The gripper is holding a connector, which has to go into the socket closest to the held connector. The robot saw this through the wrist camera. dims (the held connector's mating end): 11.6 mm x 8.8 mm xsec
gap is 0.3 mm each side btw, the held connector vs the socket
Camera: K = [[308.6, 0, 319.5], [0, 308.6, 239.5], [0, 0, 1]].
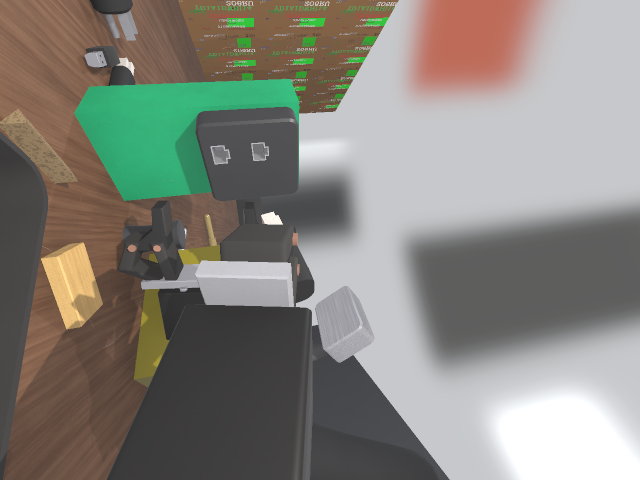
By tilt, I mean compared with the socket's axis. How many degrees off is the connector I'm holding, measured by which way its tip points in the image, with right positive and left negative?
-11°
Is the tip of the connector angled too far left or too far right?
Too far left
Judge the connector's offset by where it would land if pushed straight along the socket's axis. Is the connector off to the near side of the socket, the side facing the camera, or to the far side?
near
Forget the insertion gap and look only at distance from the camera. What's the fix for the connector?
Move it away from the camera.
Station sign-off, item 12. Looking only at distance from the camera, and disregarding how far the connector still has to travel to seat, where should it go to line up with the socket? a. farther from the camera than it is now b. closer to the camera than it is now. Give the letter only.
a
